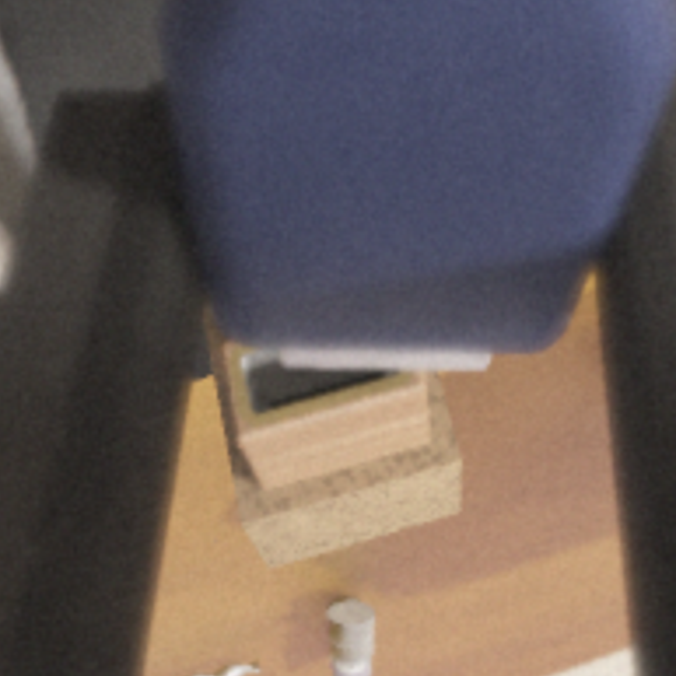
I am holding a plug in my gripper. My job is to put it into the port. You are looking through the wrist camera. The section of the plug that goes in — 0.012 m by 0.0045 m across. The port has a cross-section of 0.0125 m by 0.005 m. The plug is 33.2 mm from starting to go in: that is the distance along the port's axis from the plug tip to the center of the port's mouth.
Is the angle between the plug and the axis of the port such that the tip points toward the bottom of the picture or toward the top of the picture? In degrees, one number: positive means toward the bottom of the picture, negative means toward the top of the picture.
1

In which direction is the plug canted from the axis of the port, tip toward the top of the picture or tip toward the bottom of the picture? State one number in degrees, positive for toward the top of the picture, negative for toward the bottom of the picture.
-1

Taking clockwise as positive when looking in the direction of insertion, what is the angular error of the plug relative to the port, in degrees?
16°

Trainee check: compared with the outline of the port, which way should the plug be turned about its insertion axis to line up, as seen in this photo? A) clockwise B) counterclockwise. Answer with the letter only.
B

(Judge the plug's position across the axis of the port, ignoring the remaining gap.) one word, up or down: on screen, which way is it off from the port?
down

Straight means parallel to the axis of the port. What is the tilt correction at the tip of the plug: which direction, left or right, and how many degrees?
Right, 4°

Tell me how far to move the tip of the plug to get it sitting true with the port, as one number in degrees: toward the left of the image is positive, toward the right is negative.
-4°

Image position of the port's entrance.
(321, 364)

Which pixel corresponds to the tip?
(385, 331)

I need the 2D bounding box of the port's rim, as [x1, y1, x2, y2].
[240, 314, 403, 416]

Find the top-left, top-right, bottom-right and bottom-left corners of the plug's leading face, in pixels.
(286, 292), (485, 297), (486, 371), (281, 367)

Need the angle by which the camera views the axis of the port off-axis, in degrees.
17°

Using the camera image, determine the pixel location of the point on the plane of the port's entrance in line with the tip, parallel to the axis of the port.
(401, 460)
